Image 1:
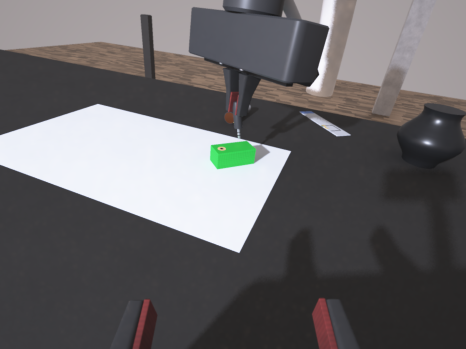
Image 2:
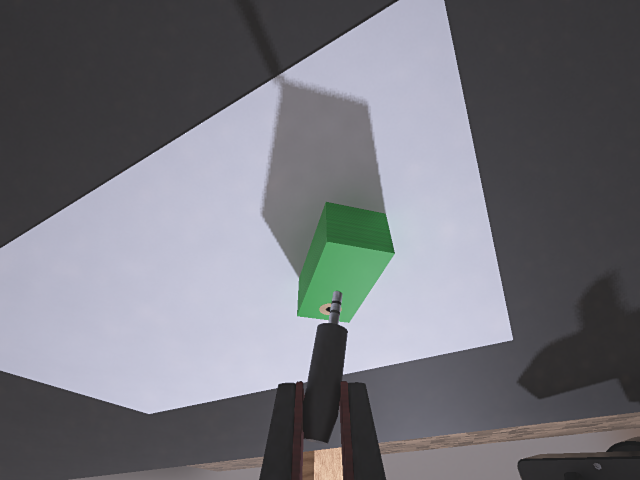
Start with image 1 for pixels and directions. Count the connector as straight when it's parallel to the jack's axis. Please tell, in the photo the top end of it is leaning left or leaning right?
left
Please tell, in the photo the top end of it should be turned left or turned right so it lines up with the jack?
right
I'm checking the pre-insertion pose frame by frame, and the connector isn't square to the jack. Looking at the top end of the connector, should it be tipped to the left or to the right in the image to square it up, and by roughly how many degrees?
To the right, about 10.5°
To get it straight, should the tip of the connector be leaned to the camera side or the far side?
Lean it 4.0° to the far side.
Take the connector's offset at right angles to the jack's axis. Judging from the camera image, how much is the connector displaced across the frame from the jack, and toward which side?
20.5 mm toward the right
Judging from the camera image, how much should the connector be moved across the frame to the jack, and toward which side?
20.5 mm toward the left
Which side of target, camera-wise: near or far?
Far.
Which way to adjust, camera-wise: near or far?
Near.
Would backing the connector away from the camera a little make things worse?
Yes
